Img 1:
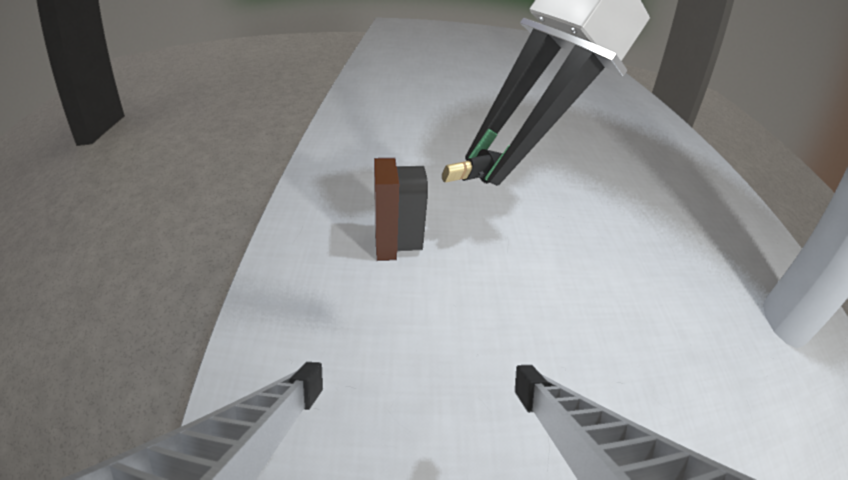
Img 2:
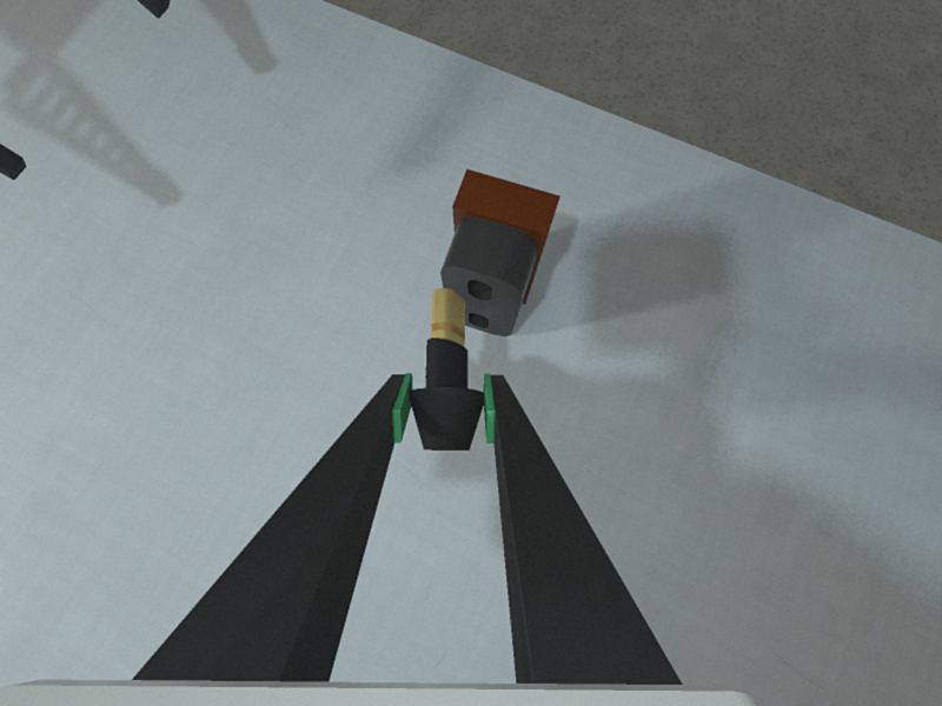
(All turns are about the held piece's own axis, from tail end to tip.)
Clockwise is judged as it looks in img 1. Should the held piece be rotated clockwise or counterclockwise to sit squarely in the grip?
counterclockwise

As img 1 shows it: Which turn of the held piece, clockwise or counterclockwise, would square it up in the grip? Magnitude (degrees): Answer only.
22° counterclockwise

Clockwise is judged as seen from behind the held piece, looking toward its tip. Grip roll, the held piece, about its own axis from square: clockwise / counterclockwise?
counterclockwise
